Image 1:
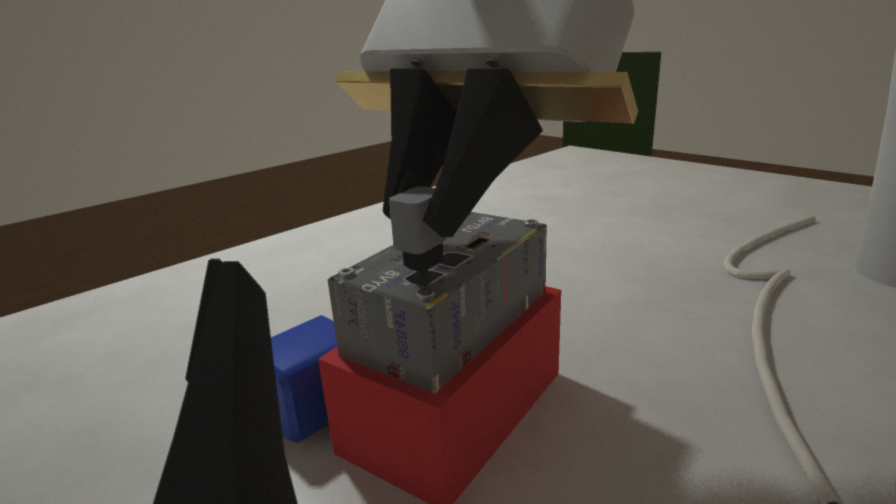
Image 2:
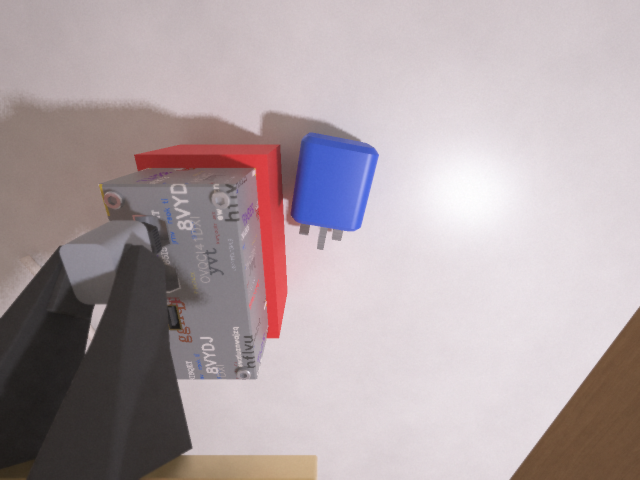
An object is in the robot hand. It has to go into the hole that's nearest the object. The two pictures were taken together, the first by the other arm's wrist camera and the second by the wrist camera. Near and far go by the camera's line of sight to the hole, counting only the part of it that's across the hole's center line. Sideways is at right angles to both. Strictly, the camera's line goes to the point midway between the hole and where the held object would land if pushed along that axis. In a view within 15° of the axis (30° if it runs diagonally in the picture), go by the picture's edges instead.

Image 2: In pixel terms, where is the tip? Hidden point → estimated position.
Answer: (145, 238)

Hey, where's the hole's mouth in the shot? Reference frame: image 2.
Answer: (153, 232)

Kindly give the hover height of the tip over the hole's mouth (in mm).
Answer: 6

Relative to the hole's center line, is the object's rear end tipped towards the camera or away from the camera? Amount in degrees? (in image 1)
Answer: 0°

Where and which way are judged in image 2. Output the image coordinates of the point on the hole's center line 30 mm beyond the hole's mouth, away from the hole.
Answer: (100, 270)

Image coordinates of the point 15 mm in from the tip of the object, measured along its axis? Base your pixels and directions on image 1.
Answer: (419, 227)

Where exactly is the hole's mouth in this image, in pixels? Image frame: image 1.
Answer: (423, 277)

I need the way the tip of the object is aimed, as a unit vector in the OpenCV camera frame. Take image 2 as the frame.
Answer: [0.00, -0.39, 0.92]

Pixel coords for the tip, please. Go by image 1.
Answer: (422, 264)

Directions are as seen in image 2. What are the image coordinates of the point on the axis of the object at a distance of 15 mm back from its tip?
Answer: (120, 255)

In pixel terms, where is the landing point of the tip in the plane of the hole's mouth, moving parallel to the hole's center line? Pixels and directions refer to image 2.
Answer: (153, 232)

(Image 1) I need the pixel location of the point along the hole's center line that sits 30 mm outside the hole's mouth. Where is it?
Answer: (417, 203)

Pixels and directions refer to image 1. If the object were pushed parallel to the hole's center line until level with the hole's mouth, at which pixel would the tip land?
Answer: (423, 277)
